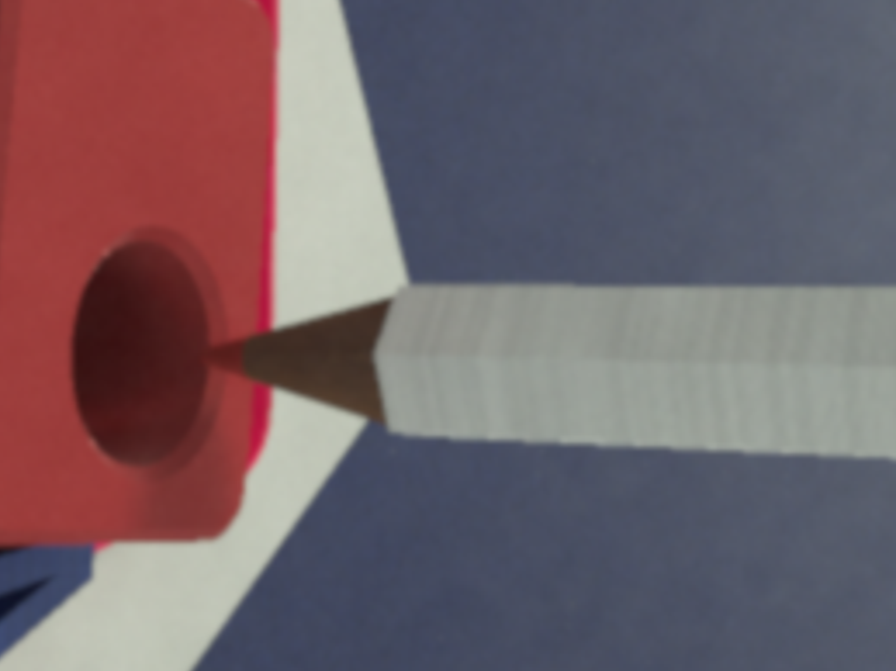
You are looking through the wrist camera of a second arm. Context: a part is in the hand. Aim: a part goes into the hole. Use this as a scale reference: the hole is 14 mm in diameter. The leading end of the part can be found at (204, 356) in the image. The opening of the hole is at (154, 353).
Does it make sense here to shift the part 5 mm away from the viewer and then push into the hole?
Not yet. That move goes the wrong way. Swing the part's tail end 3° toward the viewer, pivoting on its leading end. Move the part 5 mm toward the viewer. Then slide it straight in.
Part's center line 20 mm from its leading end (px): (492, 363)
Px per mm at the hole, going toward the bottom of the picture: 16.4
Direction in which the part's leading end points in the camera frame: [-0.90, 0.01, 0.44]
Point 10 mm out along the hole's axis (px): (291, 355)
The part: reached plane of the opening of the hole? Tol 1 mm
Yes
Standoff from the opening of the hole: 0 mm
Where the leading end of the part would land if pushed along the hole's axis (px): (202, 356)
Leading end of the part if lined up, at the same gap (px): (157, 353)
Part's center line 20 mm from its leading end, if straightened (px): (485, 360)
